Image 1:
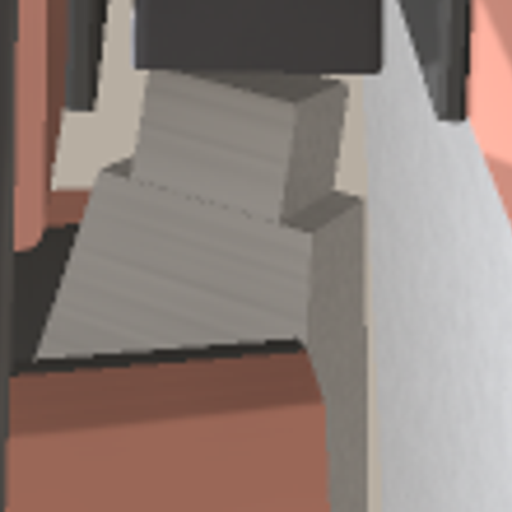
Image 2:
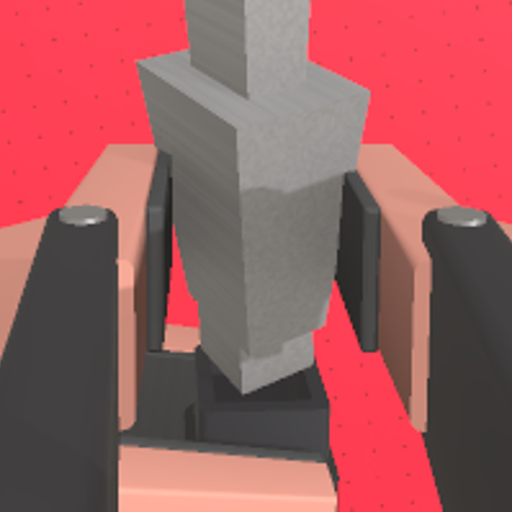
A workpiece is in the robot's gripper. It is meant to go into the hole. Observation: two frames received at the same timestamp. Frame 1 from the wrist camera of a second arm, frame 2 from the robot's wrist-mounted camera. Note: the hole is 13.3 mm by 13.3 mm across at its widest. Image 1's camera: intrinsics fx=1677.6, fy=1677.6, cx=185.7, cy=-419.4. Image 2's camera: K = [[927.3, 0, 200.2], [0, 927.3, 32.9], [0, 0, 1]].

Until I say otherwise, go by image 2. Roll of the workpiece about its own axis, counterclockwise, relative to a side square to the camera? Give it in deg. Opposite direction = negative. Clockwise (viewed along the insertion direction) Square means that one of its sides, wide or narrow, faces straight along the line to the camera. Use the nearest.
+31
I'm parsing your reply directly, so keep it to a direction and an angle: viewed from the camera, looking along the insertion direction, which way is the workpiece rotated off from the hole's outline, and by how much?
counterclockwise 26°
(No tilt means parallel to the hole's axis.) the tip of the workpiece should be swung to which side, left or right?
left
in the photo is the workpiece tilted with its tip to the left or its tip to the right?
right
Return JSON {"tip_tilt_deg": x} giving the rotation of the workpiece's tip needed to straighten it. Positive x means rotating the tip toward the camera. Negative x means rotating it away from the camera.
{"tip_tilt_deg": 8}
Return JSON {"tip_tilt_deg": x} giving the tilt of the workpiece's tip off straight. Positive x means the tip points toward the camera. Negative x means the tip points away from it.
{"tip_tilt_deg": -8}
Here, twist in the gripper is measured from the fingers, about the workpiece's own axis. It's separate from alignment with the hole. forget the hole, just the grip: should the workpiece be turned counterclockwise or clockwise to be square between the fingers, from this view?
clockwise
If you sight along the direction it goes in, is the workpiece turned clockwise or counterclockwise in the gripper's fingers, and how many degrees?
Counterclockwise, 29 degrees
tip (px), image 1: (251, 73)
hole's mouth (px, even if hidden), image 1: (250, 38)
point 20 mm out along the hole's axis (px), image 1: (243, 305)
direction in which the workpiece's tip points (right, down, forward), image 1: [0.16, -0.98, 0.07]
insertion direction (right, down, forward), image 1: [0.03, -1.00, 0.01]
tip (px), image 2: (256, 358)
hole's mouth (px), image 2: (258, 374)
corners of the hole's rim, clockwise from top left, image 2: (209, 351), (297, 349), (312, 400), (215, 402)
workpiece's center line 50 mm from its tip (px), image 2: (244, 26)
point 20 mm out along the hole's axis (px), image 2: (261, 243)
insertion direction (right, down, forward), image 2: [-0.01, 0.98, 0.18]
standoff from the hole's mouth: 3 mm
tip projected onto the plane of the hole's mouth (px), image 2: (255, 374)
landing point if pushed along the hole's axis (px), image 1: (252, 40)
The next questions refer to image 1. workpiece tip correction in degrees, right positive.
-8
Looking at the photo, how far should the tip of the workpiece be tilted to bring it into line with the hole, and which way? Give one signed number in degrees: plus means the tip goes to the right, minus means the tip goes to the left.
-8°
